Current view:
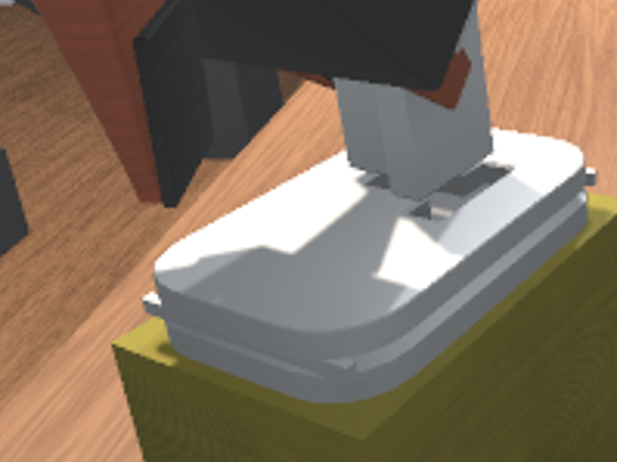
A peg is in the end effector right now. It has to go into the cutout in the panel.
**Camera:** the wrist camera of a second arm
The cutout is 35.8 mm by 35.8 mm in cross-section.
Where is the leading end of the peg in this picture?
(411, 169)

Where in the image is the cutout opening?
(427, 181)

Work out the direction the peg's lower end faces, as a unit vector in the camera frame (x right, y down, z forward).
[0.09, 0.93, 0.36]

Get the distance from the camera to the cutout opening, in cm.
29.3 cm

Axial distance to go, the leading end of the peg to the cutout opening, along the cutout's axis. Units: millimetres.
2 mm

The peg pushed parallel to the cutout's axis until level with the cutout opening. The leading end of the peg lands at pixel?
(412, 176)

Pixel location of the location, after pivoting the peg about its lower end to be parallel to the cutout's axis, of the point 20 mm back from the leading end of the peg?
(402, 104)

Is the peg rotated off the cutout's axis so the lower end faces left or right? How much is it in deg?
right, 1°
